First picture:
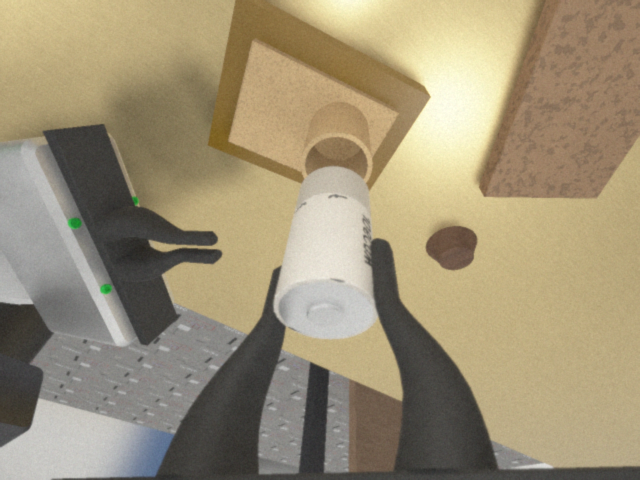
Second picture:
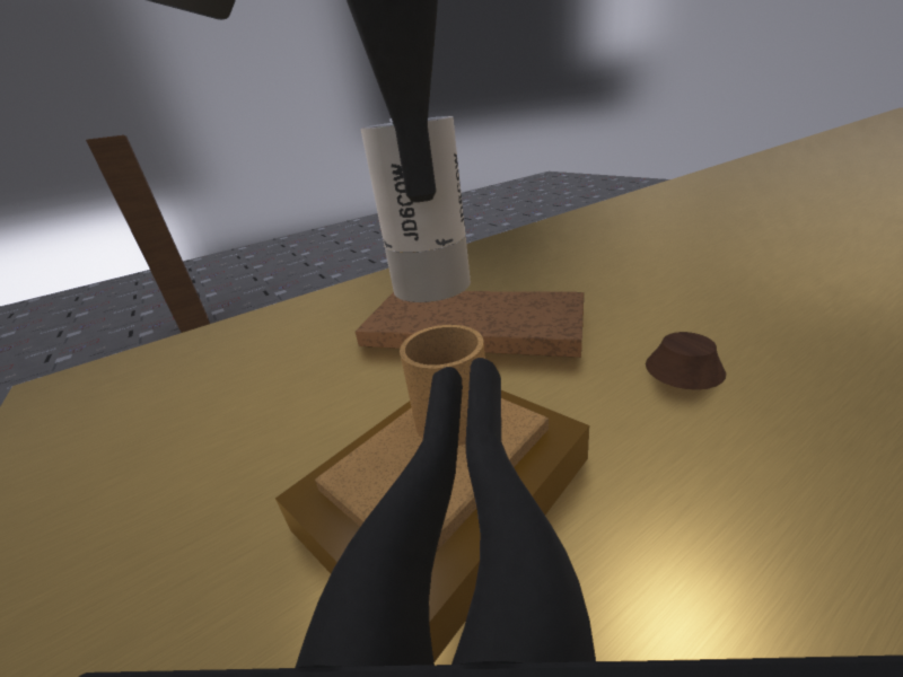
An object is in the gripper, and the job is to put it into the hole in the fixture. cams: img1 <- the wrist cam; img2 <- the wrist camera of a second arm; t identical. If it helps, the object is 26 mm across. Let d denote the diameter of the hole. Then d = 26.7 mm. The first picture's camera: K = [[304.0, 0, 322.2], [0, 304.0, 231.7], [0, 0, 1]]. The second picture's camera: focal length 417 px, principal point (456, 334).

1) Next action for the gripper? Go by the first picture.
It's lined up and straight, so guide it straight in.
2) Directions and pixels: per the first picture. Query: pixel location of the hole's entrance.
(336, 166)
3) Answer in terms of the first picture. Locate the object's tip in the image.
(333, 197)
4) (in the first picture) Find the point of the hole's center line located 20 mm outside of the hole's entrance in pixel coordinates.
(334, 193)
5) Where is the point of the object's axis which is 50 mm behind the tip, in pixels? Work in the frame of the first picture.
(325, 313)
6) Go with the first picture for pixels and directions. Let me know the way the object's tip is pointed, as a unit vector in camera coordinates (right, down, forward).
[0.07, -0.66, 0.75]
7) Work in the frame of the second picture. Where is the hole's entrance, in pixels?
(441, 344)
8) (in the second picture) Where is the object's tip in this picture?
(432, 286)
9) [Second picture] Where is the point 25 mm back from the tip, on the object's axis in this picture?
(420, 211)
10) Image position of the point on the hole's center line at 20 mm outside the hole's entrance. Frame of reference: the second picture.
(433, 294)
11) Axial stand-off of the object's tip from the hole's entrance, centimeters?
2.27 cm
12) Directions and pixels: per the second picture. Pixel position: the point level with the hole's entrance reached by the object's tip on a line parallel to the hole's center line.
(441, 344)
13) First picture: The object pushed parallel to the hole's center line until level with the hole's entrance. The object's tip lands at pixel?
(336, 166)
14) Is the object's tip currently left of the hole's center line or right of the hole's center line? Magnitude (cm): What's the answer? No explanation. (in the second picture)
Left, 0.01 cm
